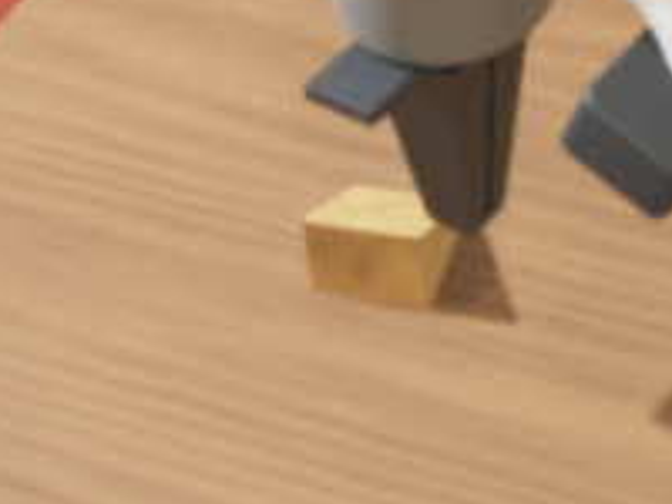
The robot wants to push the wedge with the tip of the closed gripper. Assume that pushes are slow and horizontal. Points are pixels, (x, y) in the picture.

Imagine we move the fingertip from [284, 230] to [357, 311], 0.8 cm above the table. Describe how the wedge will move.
It slides, and turns counterclockwise by about 45° (seen from above).
